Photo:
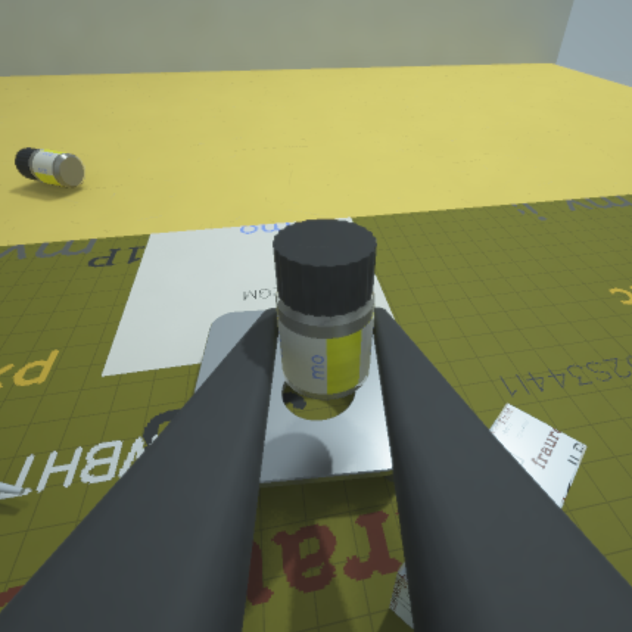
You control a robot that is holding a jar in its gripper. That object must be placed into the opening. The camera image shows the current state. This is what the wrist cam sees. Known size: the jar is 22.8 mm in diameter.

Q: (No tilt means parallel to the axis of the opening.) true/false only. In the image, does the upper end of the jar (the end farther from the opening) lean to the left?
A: false
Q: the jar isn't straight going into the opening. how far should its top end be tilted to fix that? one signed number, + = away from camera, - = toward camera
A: -3°
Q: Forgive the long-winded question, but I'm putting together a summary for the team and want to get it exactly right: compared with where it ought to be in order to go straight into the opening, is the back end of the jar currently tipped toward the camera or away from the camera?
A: Away
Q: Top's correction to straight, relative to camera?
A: 3° toward the camera.
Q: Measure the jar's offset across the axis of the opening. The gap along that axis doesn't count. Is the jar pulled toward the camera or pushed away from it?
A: pulled
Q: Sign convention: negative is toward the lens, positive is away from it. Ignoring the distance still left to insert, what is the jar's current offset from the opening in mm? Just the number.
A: -14.9
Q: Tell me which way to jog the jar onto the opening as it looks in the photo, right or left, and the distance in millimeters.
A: Left, 2.5 millimeters
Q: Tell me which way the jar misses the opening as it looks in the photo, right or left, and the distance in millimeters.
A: Right, 2.5 millimeters
